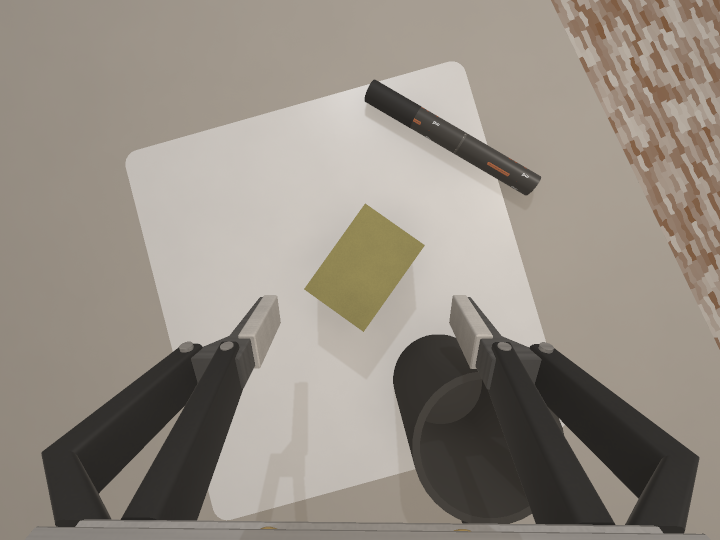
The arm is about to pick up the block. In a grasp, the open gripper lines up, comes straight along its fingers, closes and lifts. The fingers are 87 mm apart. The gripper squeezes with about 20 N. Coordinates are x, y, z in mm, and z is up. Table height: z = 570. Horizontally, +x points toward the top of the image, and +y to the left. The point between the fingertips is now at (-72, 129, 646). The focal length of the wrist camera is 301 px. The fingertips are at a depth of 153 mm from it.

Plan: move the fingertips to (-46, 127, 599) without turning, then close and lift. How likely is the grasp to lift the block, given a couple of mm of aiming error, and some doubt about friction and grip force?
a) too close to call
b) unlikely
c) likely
c

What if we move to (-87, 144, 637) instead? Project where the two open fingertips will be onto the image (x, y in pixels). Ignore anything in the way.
(255, 336) and (416, 336)

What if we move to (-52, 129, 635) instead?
(285, 271) and (444, 270)

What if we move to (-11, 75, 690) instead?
(392, 155) and (633, 154)

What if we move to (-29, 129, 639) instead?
(283, 227) and (446, 226)

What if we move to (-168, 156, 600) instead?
(255, 450) and (389, 451)

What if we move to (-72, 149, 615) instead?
(260, 304) and (402, 304)
